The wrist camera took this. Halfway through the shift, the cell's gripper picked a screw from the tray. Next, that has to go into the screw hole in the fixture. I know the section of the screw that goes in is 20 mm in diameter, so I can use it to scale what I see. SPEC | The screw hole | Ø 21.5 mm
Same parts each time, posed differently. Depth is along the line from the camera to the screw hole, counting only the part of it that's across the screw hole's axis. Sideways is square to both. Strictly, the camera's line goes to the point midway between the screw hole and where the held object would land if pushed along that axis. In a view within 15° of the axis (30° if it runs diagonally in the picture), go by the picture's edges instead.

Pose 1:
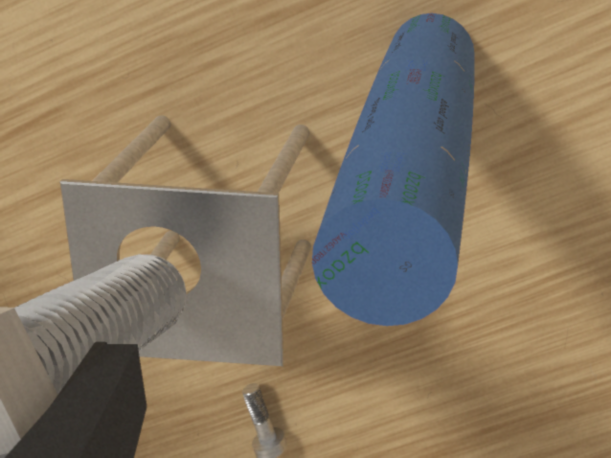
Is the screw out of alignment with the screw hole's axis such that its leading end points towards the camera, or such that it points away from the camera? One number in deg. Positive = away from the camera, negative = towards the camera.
18

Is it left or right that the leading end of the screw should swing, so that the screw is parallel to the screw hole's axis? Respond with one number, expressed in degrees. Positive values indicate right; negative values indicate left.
-11
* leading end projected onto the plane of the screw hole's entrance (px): (167, 264)

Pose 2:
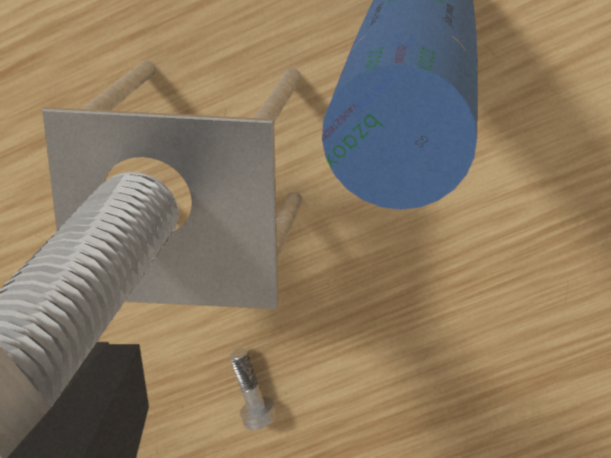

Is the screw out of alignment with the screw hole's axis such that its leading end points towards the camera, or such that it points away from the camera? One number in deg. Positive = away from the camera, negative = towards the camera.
0

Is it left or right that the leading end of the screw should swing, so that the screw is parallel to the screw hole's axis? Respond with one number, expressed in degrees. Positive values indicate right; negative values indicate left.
0

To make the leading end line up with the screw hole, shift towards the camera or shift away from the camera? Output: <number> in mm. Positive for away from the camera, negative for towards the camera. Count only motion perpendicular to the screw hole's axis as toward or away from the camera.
0.0
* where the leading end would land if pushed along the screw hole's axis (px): (146, 198)

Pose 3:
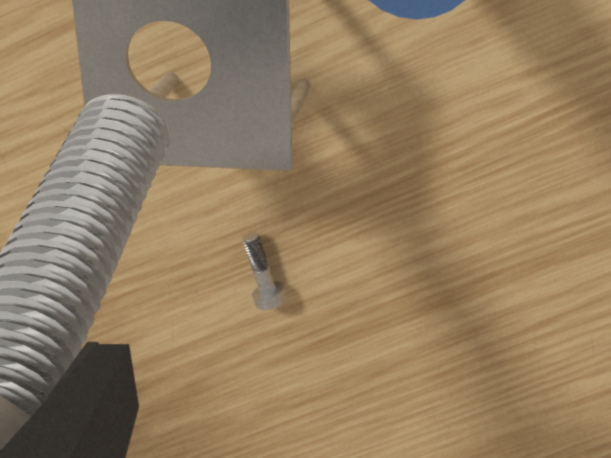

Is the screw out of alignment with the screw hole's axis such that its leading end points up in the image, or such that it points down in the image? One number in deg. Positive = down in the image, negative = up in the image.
-18

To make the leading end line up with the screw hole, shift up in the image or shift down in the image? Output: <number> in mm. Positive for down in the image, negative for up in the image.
-4.9
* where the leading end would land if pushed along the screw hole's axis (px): (170, 80)
